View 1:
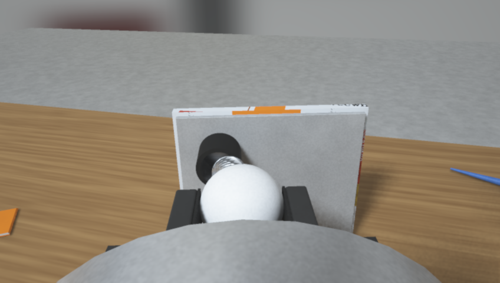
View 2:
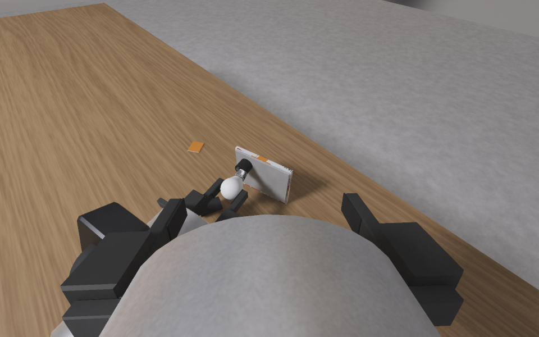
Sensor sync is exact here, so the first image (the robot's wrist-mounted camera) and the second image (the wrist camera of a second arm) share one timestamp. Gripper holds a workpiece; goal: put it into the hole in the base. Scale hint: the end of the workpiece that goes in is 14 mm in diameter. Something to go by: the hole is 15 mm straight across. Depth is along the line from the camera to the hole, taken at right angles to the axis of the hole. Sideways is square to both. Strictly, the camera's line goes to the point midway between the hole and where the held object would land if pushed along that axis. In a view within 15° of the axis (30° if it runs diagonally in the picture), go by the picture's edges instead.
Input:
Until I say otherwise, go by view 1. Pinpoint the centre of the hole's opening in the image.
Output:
x=218, y=168
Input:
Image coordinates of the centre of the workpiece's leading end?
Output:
x=228, y=171
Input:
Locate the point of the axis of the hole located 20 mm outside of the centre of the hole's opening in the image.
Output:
x=216, y=196
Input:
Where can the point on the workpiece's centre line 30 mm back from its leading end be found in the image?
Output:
x=241, y=205
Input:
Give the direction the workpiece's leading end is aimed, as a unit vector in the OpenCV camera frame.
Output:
[-0.20, -0.29, 0.94]
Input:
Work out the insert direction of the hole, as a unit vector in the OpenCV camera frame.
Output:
[-0.03, -0.42, 0.91]
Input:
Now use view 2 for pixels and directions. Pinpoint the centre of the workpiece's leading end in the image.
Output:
x=242, y=173
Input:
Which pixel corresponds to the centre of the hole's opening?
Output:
x=240, y=170
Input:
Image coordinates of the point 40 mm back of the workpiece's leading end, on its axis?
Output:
x=228, y=194
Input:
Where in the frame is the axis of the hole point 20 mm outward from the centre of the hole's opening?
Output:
x=231, y=181
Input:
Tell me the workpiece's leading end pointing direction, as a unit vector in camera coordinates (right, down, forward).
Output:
[0.34, -0.61, 0.71]
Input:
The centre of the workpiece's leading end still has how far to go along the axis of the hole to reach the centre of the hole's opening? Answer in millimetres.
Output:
1.5 mm
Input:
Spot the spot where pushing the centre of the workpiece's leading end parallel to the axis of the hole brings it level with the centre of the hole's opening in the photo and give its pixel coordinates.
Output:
x=243, y=172
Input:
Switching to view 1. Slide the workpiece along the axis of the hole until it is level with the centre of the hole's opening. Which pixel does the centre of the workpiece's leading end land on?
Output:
x=228, y=169
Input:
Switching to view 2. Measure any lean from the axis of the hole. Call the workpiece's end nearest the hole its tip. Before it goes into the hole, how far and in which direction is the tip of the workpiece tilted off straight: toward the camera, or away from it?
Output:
11° away from the camera
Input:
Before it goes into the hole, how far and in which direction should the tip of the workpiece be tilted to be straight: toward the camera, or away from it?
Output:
11° toward the camera
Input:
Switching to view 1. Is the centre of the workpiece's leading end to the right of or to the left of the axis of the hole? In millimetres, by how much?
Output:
right, 4.0 mm
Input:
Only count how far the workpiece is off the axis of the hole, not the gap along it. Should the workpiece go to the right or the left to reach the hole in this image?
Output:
The left
